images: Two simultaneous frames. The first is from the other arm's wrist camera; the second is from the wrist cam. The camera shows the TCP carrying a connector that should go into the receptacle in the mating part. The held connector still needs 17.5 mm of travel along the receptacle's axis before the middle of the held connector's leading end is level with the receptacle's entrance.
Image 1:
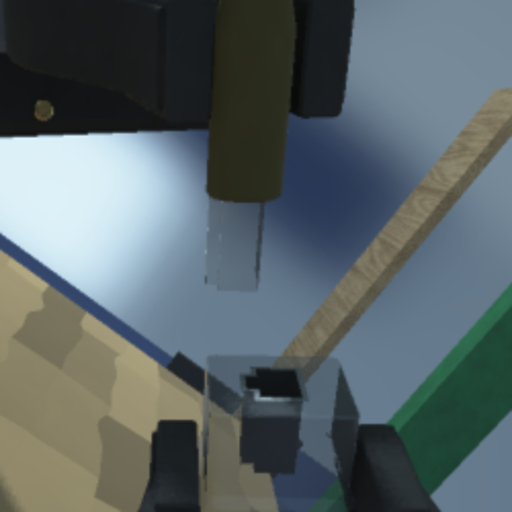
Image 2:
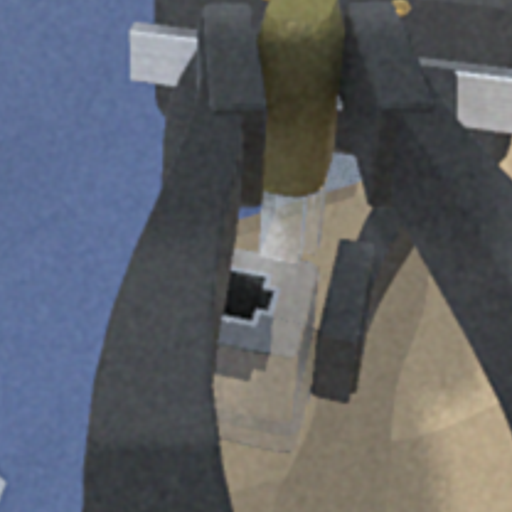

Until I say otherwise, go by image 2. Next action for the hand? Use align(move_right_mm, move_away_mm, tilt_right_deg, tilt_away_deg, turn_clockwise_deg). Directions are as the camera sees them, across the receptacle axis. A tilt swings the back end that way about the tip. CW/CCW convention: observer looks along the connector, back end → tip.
align(-7.6, 4.7, 0, 0, -2)
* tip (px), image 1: (237, 280)
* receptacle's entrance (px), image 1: (278, 383)
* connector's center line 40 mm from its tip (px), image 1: (254, 17)
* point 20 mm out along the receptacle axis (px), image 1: (289, 273)
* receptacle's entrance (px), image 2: (239, 295)
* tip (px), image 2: (286, 239)
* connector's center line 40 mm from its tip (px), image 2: (300, 31)
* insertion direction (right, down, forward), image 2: [0.04, 0.85, 0.53]
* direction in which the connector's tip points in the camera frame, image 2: [0.04, 0.85, 0.53]
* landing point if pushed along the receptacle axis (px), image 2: (281, 316)
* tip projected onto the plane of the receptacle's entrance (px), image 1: (230, 374)
